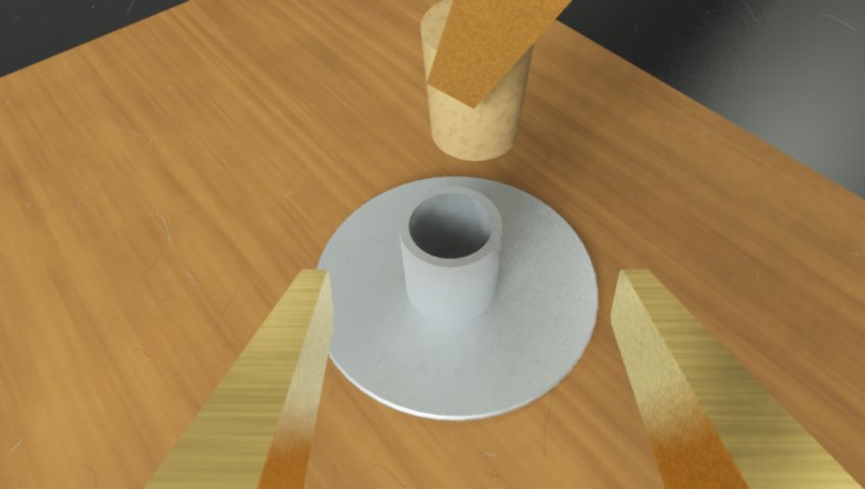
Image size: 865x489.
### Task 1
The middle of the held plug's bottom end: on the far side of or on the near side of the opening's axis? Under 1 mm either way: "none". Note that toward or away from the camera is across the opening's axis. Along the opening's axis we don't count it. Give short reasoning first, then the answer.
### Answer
Lower end at (474, 129), opening at (450, 224)
Gap along the axis ≈ 36.6 mm
Pushed straight in, it lands at (472, 204)
Its miss has a component of 20.6 px to the far side
Scale that way ≈ 2.12 px/mm
Offset = 20.6 / 2.12 = 9.7 mm
=> Far side

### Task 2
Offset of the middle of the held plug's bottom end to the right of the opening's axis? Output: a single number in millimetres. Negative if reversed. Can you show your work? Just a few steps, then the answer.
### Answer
Lower end at (474, 129), opening at (450, 224)
Gap along the axis ≈ 36.6 mm
Pushed straight in, it lands at (472, 204)
Its miss has a component of 21.5 px right
Scale that way ≈ 2.75 px/mm
Offset = 21.5 / 2.75 = 7.8 mm
=> 7.8
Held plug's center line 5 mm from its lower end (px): (475, 117)
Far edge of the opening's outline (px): (451, 193)
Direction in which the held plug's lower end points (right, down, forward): [0.03, 0.59, 0.80]
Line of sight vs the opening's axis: 38°
